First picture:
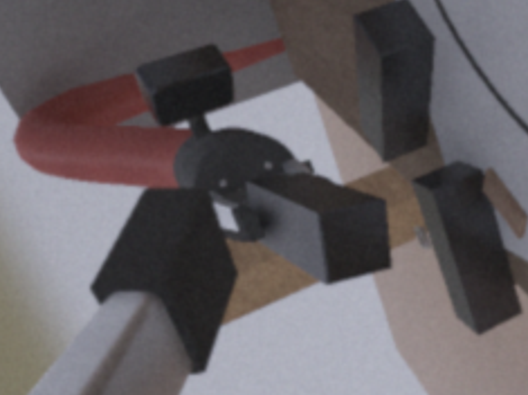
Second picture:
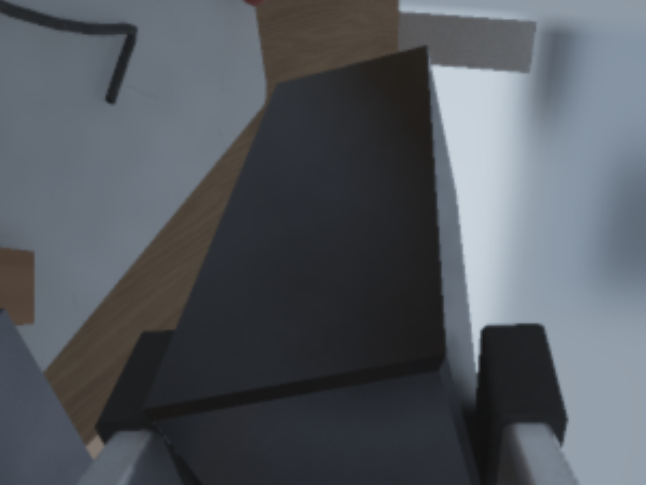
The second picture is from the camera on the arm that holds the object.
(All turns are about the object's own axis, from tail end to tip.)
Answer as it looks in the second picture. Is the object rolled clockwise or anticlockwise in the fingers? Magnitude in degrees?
12 degrees anticlockwise

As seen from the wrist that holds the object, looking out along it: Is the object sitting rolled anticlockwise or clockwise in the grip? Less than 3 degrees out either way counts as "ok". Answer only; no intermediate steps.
anticlockwise

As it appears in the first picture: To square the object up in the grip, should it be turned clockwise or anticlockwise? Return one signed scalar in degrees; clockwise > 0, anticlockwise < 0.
-12
